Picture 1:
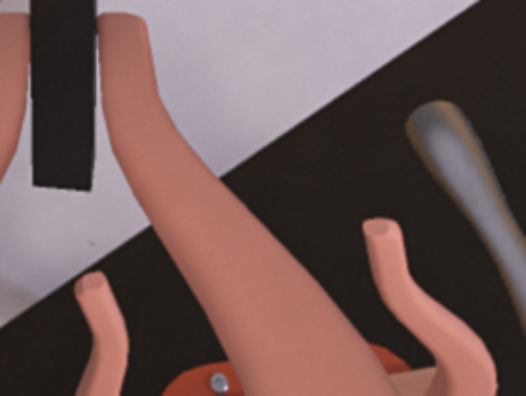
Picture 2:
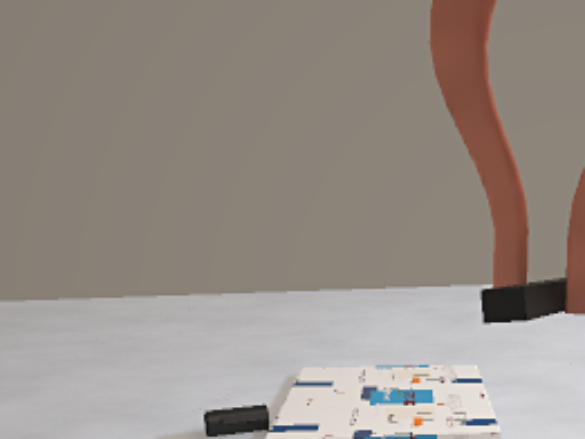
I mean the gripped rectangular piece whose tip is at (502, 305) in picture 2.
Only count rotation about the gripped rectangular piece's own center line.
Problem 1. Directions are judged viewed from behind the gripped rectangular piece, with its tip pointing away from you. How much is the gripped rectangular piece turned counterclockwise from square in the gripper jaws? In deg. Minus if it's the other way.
-7

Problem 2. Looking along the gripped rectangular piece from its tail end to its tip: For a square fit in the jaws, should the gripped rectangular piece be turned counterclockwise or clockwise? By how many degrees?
7° counterclockwise

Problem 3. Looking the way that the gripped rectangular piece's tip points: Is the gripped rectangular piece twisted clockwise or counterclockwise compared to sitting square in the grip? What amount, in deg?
7° clockwise

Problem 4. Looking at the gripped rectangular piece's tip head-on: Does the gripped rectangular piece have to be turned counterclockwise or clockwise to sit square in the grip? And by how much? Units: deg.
7° clockwise
